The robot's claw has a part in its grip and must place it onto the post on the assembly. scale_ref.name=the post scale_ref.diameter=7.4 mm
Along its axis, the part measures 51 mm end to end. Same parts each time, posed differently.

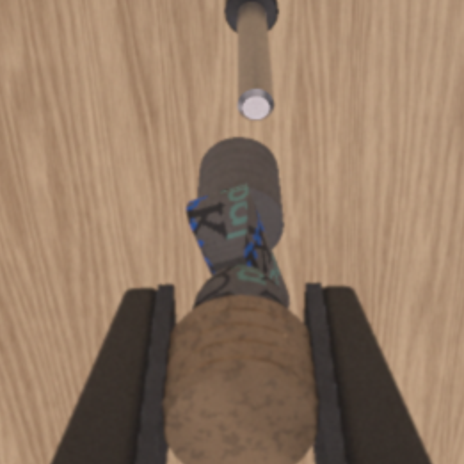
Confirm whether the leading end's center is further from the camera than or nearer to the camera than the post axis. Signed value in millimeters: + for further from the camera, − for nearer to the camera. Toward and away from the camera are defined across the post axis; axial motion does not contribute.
-4
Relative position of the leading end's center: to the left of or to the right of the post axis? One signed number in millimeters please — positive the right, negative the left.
-3
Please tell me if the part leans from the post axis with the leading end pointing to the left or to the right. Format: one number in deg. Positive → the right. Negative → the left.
0
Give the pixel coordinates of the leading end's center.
(239, 171)
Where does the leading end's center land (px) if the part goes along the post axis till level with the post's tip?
(238, 91)
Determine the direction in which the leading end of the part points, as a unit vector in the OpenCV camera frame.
[-0.02, -0.40, 0.92]
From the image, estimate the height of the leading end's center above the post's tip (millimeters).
27

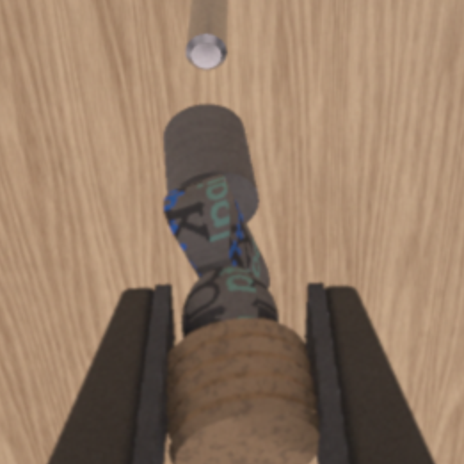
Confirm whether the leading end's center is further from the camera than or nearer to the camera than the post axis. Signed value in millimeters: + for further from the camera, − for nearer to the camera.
4
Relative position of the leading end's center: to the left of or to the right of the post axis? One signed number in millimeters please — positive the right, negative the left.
0
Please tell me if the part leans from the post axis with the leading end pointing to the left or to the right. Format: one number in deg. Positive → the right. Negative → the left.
-7
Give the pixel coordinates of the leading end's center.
(204, 135)
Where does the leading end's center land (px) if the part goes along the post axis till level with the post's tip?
(207, 74)
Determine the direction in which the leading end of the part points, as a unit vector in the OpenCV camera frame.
[-0.14, -0.59, 0.80]
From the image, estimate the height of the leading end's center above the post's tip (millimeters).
18

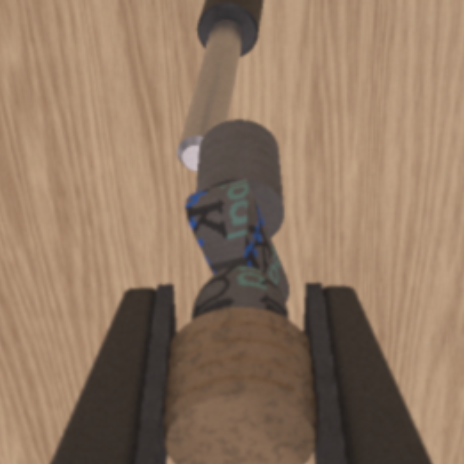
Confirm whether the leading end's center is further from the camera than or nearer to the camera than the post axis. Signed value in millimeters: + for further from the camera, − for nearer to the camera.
-4
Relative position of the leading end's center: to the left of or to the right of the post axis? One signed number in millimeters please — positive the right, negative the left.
6
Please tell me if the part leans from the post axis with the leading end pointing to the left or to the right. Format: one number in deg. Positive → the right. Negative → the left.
-5
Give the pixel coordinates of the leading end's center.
(238, 152)
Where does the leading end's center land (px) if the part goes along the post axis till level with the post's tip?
(240, 145)
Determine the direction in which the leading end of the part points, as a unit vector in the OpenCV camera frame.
[-0.02, -0.50, 0.87]
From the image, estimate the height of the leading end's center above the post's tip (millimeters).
2

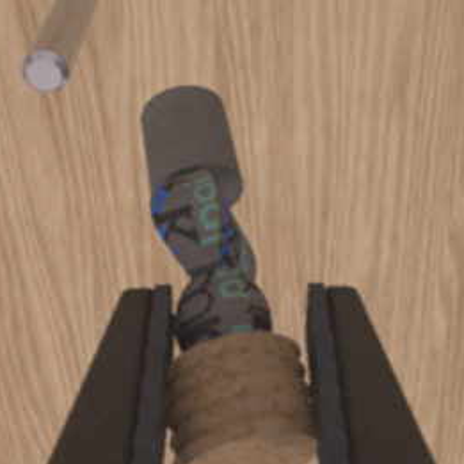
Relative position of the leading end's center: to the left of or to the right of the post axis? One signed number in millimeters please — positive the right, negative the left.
22
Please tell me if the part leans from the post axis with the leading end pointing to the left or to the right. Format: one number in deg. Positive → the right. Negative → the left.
-15
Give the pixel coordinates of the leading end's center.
(182, 114)
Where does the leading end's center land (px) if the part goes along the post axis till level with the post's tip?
(183, 104)
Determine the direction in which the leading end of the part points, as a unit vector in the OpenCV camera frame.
[-0.20, -0.69, 0.69]
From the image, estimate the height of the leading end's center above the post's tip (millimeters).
3

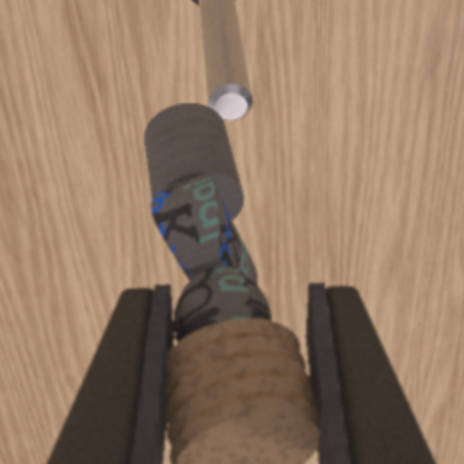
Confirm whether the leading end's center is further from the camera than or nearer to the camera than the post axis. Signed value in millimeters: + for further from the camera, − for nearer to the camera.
1
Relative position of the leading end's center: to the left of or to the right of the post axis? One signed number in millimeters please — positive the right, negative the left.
-8
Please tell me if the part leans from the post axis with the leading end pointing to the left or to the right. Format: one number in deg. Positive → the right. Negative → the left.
-6
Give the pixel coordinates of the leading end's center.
(184, 134)
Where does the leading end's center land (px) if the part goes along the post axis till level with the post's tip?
(184, 114)
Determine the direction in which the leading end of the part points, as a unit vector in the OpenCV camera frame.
[-0.20, -0.59, 0.78]
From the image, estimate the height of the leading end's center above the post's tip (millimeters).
5

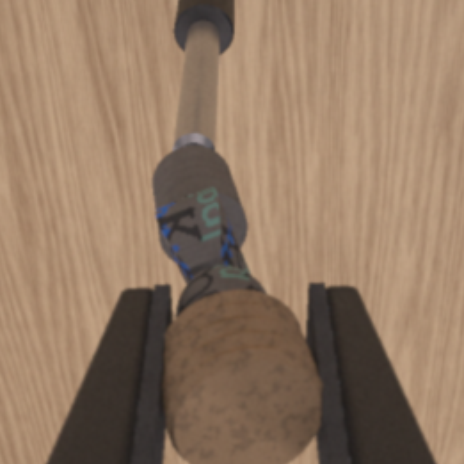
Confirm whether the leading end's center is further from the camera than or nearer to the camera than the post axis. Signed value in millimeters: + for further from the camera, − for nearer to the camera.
0
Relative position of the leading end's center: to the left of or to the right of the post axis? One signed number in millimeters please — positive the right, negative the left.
0
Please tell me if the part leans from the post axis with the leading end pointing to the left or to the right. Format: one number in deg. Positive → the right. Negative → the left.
-9
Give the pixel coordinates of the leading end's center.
(191, 180)
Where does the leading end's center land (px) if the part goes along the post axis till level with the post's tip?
(193, 154)
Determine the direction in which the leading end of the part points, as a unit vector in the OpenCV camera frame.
[-0.18, -0.35, 0.92]
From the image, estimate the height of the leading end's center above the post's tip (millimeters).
7

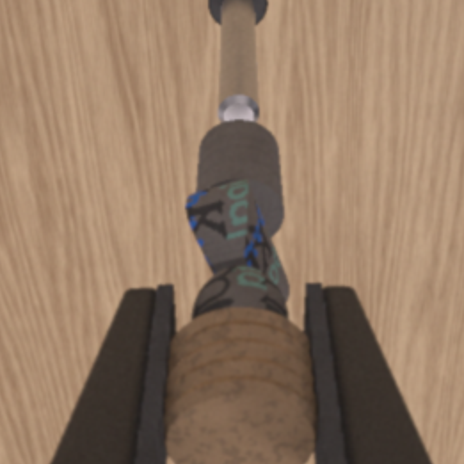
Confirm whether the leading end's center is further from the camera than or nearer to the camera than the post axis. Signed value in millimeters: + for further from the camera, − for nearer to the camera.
0
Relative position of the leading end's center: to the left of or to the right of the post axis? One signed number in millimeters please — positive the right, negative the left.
0
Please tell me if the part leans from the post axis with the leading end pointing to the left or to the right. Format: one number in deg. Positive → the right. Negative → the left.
0
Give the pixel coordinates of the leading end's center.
(238, 152)
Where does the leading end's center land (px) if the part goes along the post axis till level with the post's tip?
(238, 116)
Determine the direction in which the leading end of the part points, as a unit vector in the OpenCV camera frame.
[-0.02, -0.50, 0.87]
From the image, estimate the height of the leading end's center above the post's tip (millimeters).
11

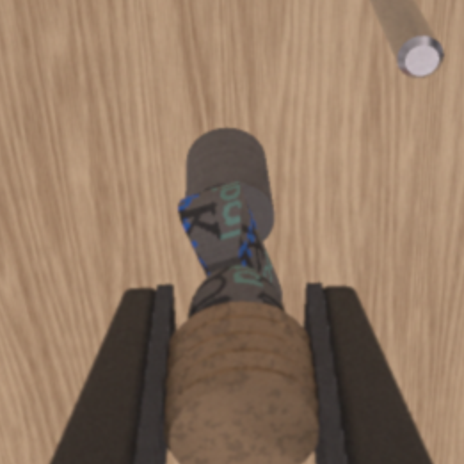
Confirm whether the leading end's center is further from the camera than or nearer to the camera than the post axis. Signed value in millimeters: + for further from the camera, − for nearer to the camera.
9
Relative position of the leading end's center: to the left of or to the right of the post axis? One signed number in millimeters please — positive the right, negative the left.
-33
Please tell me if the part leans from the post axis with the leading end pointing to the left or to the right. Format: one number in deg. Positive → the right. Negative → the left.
-3
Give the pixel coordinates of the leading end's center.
(226, 161)
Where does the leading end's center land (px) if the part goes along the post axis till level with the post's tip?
(226, 152)
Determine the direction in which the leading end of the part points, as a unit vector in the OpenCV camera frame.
[-0.07, -0.45, 0.89]
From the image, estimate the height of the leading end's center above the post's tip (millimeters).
3
